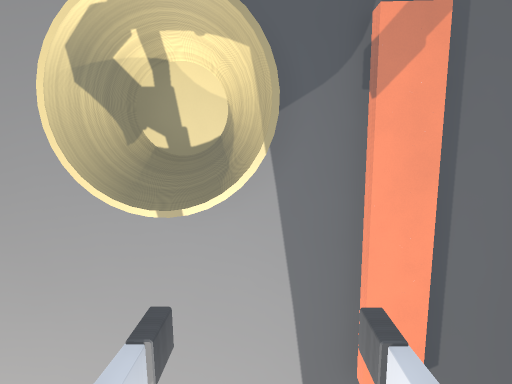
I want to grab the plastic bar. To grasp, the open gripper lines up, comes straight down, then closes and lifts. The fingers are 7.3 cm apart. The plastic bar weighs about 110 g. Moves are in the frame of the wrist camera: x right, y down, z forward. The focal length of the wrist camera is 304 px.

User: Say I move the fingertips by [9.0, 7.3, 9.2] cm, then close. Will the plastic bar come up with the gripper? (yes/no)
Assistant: yes

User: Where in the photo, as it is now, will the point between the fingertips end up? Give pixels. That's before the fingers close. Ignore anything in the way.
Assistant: [390, 374]

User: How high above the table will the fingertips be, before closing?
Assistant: 0.6 cm
